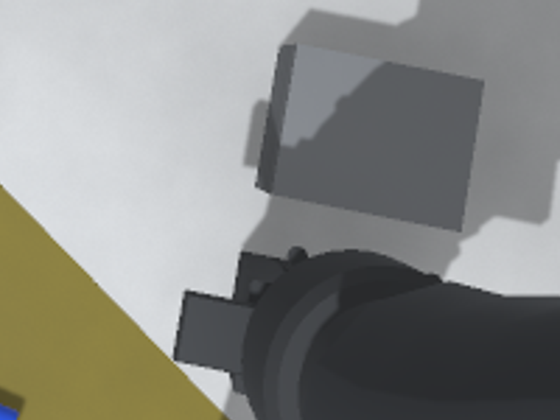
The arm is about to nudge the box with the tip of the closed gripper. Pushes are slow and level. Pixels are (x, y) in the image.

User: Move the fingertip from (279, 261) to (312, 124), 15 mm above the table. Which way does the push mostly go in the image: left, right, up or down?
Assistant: up

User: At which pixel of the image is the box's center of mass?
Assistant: (366, 135)

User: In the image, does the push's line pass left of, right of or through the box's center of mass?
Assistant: Left of it

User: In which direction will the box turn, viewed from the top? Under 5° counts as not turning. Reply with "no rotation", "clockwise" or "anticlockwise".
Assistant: clockwise
